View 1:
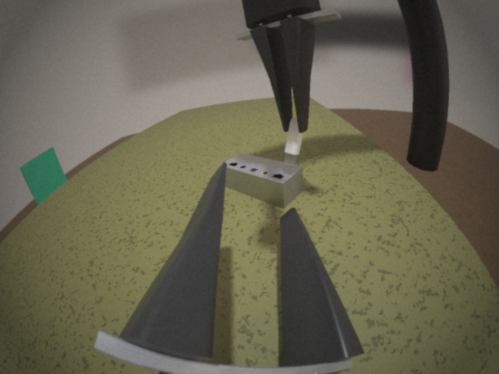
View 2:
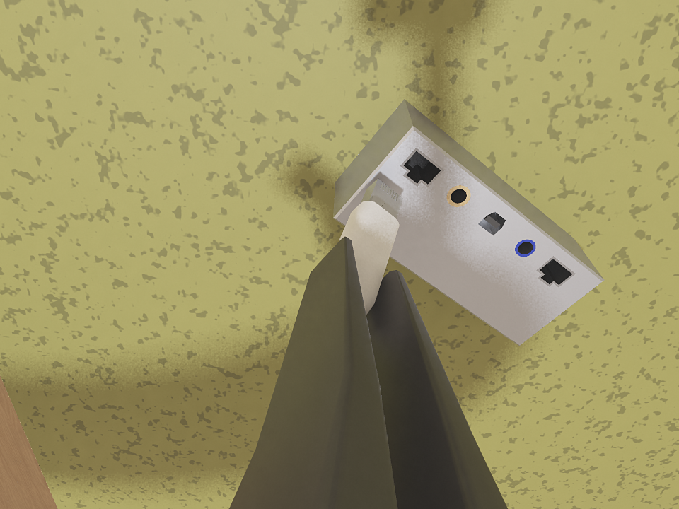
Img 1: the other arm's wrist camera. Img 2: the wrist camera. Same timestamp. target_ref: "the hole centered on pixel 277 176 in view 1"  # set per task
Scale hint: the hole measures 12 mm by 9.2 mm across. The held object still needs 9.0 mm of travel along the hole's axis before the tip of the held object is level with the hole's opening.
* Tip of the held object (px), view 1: (289, 166)
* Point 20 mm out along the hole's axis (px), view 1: (276, 160)
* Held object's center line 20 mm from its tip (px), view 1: (292, 149)
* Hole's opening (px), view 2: (422, 167)
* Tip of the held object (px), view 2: (385, 193)
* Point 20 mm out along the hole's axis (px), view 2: (429, 191)
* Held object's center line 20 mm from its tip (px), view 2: (371, 229)
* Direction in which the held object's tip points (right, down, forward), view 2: [0.28, -0.67, 0.69]
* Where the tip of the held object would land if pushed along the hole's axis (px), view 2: (383, 182)
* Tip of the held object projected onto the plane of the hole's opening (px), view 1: (289, 173)
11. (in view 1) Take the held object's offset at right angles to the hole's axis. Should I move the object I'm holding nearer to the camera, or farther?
I should move it nearer.
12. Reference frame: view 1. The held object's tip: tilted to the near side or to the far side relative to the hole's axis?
Near side
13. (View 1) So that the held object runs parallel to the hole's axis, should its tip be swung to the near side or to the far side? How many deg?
13.1° to the far side
